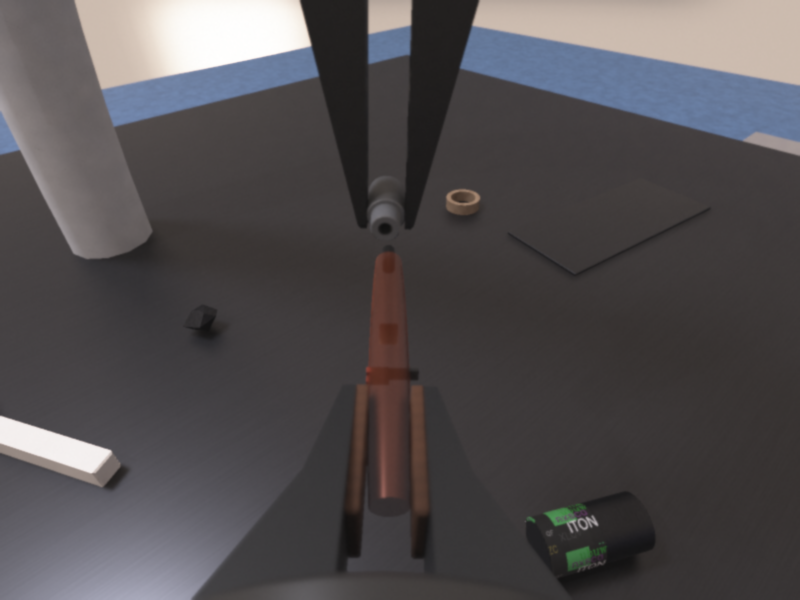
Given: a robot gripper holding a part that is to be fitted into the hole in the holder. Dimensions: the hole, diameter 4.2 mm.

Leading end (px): [388, 249]
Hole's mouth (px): [385, 229]
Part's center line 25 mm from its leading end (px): [388, 305]
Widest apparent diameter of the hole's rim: 13 px
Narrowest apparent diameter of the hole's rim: 11 px
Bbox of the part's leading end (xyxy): [382, 244, 394, 254]
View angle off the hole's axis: 32°
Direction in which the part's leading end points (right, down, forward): [-0.02, -0.66, 0.75]
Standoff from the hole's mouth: 9.4 mm
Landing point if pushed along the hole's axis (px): [389, 232]
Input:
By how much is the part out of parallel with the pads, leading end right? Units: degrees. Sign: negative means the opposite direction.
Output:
-1
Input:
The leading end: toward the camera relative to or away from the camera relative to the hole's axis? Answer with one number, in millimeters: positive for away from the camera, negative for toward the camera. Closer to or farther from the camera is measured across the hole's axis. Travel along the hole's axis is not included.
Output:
+1.2
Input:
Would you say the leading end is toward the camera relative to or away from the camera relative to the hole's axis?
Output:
Away
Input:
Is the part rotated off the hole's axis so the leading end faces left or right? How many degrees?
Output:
1° left
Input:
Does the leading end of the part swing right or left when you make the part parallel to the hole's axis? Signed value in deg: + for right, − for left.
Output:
+1
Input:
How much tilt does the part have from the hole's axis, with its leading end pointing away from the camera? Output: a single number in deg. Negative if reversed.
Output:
0
